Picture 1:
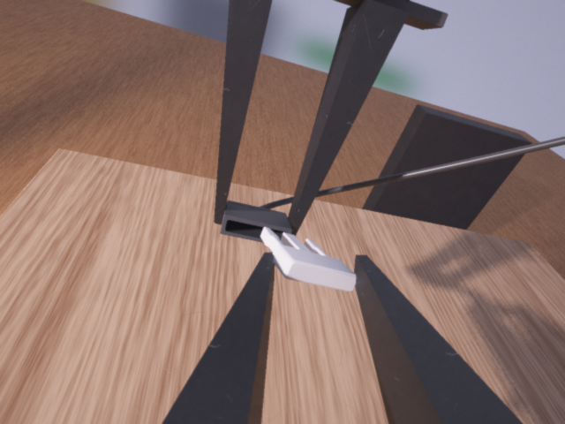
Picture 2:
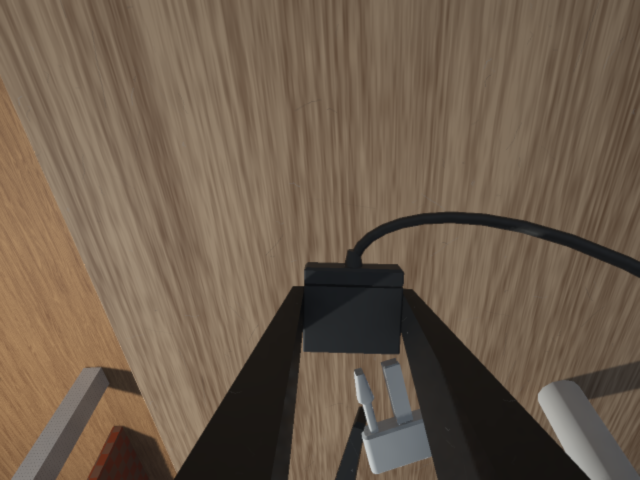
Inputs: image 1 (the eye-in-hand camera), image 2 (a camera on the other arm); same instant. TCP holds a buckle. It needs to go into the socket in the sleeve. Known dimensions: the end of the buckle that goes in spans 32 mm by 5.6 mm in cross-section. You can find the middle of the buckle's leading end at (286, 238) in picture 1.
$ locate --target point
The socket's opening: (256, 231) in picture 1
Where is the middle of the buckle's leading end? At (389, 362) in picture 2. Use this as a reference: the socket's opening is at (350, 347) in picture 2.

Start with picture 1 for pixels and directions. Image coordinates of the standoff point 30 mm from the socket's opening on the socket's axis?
(258, 253)
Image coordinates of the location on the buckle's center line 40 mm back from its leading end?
(321, 275)
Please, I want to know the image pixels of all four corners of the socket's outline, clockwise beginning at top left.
(227, 219), (288, 232), (285, 243), (224, 231)
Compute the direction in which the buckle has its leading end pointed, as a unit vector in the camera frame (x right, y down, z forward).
[-0.36, -0.32, 0.88]
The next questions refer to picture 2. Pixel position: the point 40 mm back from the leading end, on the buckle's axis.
(411, 450)
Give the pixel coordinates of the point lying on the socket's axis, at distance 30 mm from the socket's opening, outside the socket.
(347, 417)
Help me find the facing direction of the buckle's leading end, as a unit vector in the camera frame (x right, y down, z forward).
[-0.25, -0.95, -0.16]
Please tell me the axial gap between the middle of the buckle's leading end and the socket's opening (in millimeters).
4.9 mm
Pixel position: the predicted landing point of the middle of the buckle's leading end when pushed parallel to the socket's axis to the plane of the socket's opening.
(390, 350)
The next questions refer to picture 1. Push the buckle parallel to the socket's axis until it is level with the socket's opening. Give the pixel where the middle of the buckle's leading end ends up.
(285, 235)
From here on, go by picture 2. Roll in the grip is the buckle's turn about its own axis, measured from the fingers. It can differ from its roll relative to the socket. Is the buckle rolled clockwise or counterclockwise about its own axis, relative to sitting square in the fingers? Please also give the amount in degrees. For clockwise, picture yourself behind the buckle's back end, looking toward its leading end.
clockwise, 23°
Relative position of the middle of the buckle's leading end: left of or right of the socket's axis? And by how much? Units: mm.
right, 15.6 mm
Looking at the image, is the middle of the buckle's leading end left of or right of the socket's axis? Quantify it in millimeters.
right, 15.6 mm
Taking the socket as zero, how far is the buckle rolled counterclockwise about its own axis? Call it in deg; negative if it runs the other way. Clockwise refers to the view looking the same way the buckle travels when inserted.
-8
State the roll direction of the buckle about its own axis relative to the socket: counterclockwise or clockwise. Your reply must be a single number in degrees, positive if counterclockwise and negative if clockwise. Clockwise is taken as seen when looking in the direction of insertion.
-8
